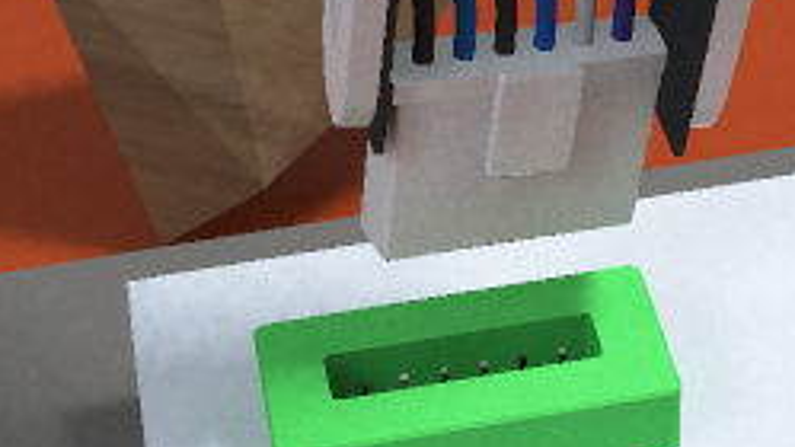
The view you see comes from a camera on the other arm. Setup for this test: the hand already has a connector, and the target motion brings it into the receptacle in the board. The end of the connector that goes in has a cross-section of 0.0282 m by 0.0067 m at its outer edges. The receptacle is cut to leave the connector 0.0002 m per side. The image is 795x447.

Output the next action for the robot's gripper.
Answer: Swing the connector's rear end 10° to the left and 4° nearer to the camera, pivoting on its bottom. Roll it 13° clockwise, as seen from its rear end. Shift the connector 0.0046 m to the left and 0.0085 m nearer to the camera. Then push it straight in.
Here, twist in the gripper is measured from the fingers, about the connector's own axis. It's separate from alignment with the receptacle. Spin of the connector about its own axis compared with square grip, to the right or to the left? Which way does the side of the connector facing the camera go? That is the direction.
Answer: right
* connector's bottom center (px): (498, 225)
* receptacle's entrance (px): (462, 356)
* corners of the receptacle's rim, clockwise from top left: (322, 355), (590, 312), (604, 356), (331, 401)
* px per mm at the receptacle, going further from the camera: 6.5
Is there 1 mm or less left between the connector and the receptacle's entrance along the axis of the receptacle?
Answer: no
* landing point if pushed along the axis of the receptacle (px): (502, 299)
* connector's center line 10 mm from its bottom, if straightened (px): (493, 142)
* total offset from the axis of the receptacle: 0.0096 m
